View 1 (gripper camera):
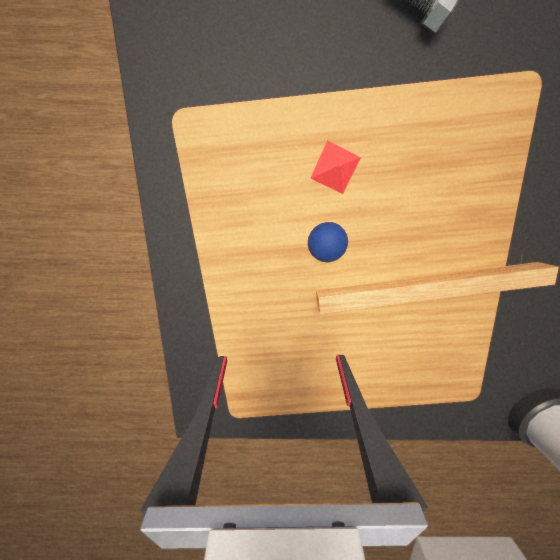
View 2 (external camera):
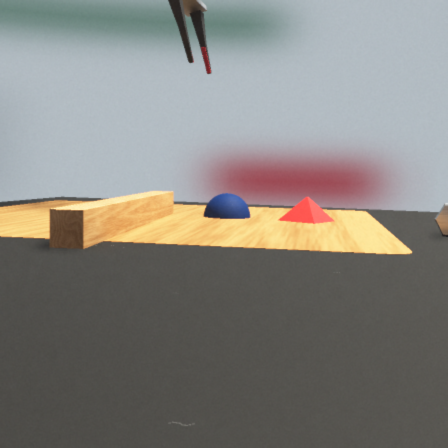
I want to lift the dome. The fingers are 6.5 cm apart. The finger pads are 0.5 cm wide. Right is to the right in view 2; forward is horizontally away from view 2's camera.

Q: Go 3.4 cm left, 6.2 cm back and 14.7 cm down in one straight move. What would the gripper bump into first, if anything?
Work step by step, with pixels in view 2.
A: Path of the gripper's tip: [200, 68] to [159, 212]
Height above the table: 15.0 cm to 0.2 cm
After 14.2 cm, a finger hits the bar at [151, 194].
Answer: The bar
